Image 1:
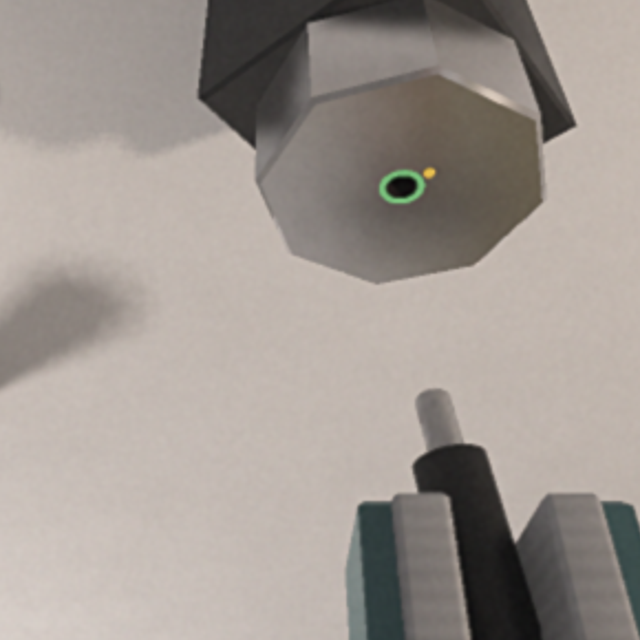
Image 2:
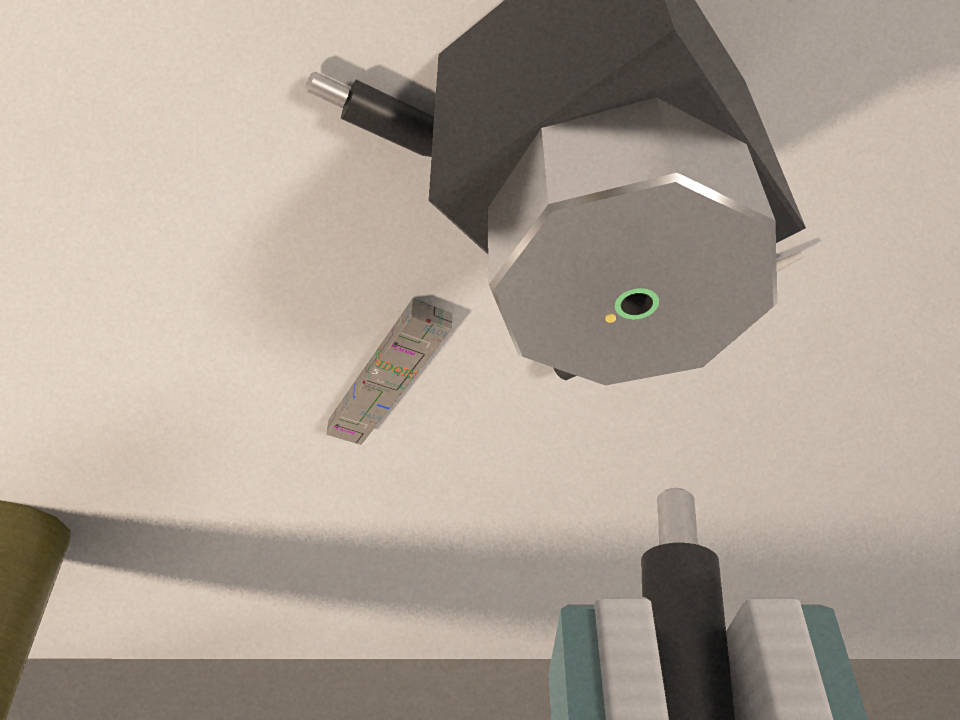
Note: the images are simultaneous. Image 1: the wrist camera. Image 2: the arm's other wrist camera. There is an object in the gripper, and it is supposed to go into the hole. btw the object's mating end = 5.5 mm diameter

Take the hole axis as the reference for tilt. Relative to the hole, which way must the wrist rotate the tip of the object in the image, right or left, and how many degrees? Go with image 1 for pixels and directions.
Right, 6 degrees
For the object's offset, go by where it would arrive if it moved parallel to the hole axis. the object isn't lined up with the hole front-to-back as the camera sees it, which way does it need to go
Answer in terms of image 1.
forward, toward the camera
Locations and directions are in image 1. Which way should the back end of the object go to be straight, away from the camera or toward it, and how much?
Toward the camera, 2 degrees.
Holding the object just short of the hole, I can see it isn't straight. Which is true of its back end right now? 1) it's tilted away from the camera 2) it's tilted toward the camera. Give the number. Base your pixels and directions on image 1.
1
